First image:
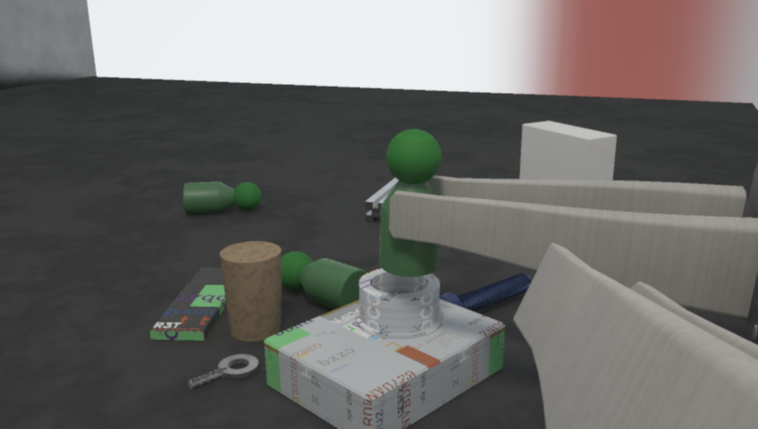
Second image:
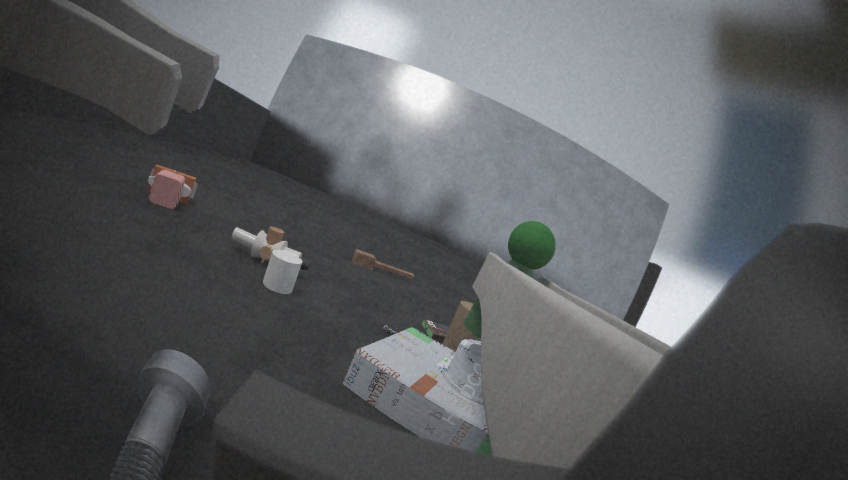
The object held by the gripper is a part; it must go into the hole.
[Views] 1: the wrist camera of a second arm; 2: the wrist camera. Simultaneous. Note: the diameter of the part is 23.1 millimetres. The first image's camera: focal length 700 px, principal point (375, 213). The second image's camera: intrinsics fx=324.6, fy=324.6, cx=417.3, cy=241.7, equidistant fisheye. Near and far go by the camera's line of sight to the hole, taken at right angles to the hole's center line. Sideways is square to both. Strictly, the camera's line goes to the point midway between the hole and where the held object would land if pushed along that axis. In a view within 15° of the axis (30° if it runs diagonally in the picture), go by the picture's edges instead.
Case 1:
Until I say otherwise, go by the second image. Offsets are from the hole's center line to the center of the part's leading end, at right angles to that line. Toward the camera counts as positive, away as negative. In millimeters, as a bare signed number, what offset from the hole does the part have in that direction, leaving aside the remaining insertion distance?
11.0

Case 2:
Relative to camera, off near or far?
Near

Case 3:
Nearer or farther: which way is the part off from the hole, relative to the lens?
Nearer

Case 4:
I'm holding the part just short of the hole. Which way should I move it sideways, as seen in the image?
Right.

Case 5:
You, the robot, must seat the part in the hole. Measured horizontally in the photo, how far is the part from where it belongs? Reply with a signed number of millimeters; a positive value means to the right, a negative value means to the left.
-7.2 mm

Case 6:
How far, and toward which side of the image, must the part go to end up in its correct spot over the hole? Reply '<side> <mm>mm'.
right 7.2mm

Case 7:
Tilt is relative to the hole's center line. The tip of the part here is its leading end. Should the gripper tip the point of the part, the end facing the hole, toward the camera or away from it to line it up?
Toward the camera
